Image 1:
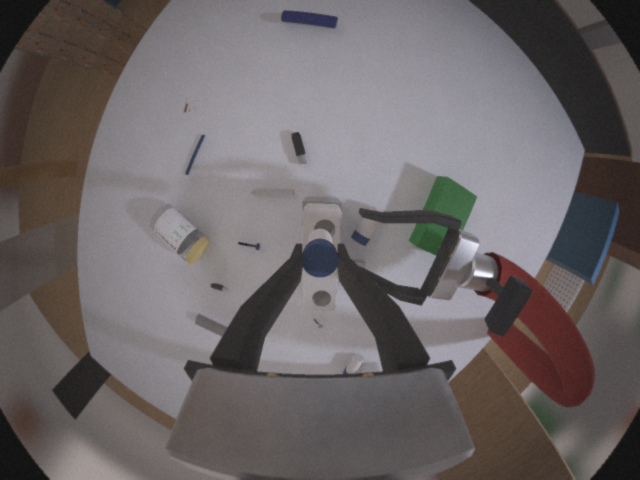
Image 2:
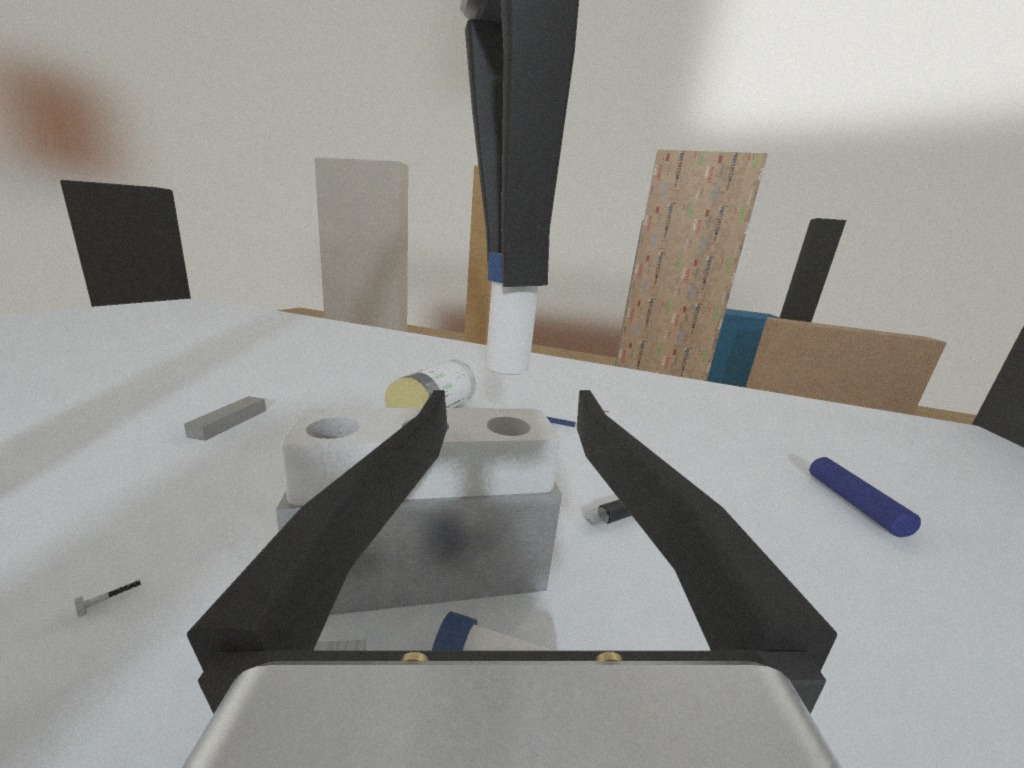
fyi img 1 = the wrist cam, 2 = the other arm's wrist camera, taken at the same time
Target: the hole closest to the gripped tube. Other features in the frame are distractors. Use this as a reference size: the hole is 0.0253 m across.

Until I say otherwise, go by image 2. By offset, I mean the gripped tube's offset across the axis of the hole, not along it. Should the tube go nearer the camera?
Yes
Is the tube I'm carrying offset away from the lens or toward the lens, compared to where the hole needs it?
It's offset away from the lens.
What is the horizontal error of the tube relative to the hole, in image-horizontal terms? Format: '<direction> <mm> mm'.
left 4 mm
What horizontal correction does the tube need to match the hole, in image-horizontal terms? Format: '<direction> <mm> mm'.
right 4 mm
